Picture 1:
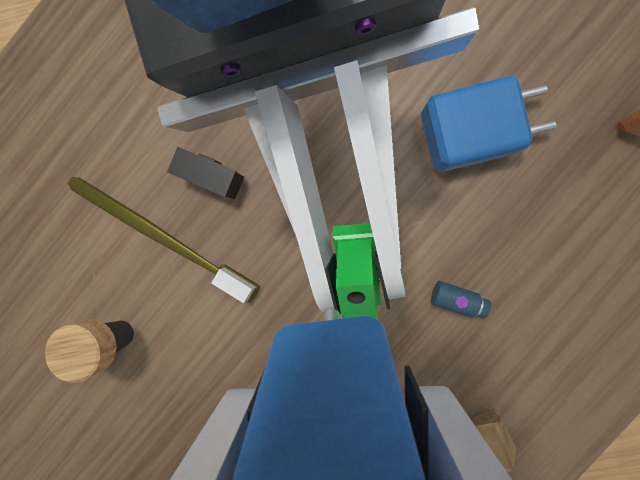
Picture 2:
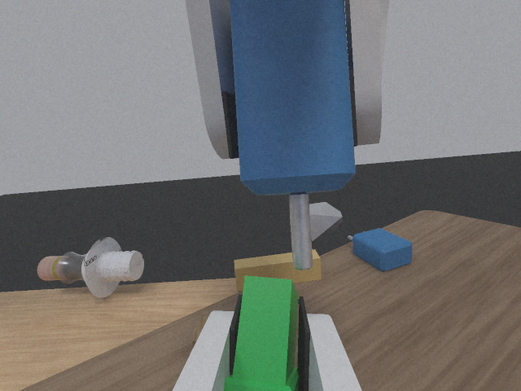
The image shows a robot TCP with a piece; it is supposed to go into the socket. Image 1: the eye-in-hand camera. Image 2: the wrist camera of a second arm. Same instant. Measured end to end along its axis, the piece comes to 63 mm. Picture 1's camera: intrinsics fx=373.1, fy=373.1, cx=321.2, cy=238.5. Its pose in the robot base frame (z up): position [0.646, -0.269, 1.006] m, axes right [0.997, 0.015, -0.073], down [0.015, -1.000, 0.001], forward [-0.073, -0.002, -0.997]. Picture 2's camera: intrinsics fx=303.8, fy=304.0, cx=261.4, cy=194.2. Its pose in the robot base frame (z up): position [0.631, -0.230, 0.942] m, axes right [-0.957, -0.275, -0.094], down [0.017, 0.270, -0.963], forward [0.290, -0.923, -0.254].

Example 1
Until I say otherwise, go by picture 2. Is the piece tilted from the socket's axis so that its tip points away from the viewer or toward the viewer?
Away

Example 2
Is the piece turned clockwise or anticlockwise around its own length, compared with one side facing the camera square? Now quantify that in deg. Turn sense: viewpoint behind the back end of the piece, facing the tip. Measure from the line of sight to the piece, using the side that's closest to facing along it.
Clockwise, 1 degree

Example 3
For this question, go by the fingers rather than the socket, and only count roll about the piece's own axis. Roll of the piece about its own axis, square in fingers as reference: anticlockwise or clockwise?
Anticlockwise

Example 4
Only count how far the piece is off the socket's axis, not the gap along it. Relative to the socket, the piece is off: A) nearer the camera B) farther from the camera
B

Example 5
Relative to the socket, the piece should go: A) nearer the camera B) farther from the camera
A

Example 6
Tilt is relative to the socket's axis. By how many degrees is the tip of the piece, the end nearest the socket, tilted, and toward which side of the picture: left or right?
7° to the right

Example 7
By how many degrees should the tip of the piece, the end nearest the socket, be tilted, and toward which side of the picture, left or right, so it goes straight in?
7° to the left

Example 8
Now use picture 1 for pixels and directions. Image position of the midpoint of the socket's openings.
(359, 320)

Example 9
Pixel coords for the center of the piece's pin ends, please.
(337, 347)

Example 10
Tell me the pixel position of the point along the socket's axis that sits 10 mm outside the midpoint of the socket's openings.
(360, 352)

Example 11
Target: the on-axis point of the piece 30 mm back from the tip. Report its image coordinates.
(339, 434)

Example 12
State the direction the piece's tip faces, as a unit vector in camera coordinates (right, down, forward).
[0.03, -0.27, 0.96]

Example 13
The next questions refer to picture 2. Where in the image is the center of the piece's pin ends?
(303, 259)

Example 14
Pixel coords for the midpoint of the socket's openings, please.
(276, 287)

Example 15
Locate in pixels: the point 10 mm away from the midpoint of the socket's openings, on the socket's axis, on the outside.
(279, 246)

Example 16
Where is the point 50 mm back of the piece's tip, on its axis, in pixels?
(291, 62)

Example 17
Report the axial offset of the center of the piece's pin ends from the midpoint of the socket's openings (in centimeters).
0.74 cm

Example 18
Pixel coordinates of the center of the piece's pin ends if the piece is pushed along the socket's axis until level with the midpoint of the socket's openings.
(302, 290)

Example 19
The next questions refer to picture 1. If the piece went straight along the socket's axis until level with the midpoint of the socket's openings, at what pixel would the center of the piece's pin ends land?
(338, 325)

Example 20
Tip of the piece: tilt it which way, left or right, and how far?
3° to the right

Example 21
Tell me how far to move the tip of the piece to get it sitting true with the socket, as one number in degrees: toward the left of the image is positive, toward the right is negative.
-3°

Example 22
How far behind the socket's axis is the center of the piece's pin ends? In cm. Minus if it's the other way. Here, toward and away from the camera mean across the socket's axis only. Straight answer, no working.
0.24
